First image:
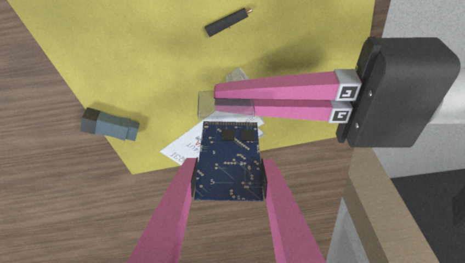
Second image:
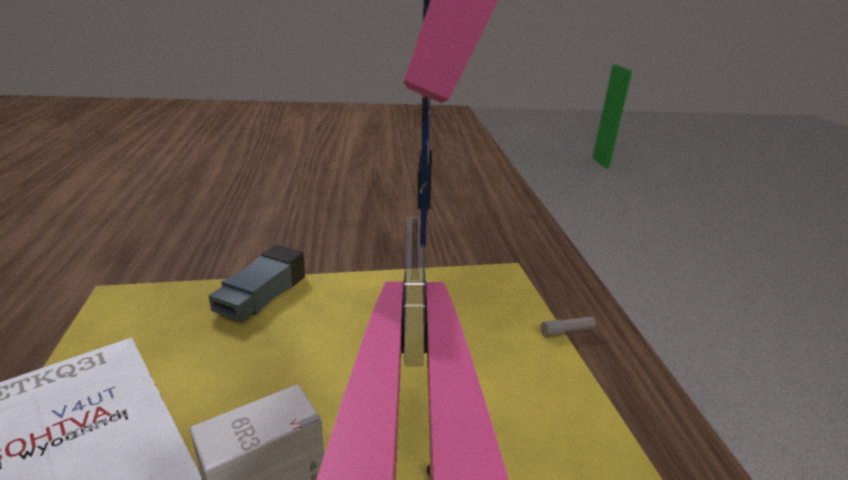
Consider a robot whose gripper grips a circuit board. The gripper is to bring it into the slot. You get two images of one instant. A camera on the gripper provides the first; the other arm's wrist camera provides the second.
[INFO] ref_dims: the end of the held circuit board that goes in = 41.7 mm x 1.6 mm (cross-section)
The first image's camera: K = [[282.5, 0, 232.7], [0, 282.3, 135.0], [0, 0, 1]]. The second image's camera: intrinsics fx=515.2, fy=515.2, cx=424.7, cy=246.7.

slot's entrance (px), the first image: (226, 116)
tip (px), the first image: (230, 122)
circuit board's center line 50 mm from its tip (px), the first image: (229, 174)
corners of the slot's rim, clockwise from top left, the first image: (200, 116), (252, 113), (252, 115), (200, 118)
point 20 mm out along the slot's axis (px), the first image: (227, 133)
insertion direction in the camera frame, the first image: [-0.06, -0.71, 0.70]
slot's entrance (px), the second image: (414, 245)
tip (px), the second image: (424, 219)
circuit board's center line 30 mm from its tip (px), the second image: (426, 123)
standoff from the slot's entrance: 11 mm
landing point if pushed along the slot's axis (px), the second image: (424, 249)
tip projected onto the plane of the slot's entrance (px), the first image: (229, 113)

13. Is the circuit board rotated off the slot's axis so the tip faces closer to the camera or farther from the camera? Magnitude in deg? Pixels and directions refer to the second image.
closer, 4°

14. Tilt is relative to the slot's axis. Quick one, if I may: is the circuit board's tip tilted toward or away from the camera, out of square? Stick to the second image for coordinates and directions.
Toward

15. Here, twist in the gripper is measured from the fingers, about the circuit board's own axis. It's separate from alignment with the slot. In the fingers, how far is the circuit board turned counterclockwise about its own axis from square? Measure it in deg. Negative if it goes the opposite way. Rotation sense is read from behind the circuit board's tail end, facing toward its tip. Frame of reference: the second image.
0

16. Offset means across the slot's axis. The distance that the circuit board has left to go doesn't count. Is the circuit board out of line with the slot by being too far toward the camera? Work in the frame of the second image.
Yes

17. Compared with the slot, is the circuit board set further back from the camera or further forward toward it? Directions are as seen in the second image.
Further forward
